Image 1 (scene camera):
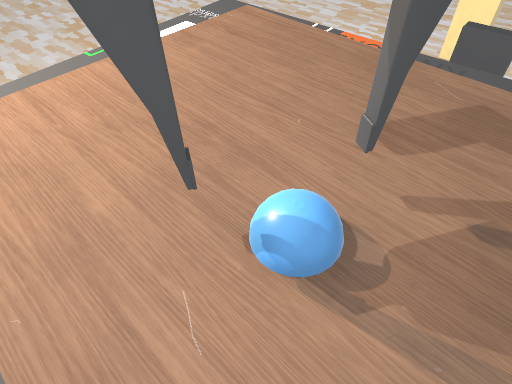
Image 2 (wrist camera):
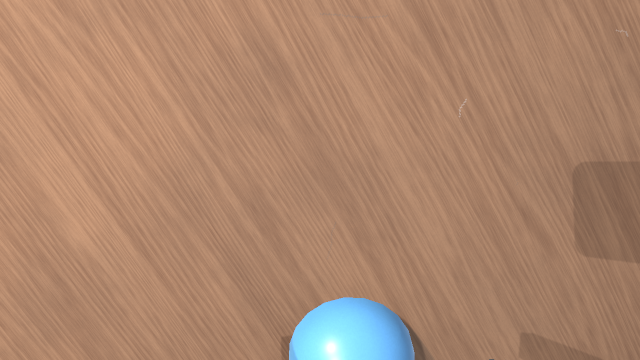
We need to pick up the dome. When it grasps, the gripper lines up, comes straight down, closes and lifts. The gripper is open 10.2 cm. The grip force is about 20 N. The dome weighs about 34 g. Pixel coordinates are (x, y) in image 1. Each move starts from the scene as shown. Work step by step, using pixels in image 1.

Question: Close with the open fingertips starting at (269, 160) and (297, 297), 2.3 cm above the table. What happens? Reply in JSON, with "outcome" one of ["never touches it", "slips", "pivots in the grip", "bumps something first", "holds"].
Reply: Way in: clear.
The fingers overlap it by 0.7 cm from their tips.
They meet a corner or a slope.
That's too steep for friction to hold.
Answer: {"outcome": "slips"}

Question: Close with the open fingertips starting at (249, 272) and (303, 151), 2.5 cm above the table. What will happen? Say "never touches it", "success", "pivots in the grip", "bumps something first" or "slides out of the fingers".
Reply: Way in: clear.
The fingers overlap it by 0.5 cm from their tips.
They meet a corner or a slope.
That's too steep for friction to hold.
Answer: slides out of the fingers
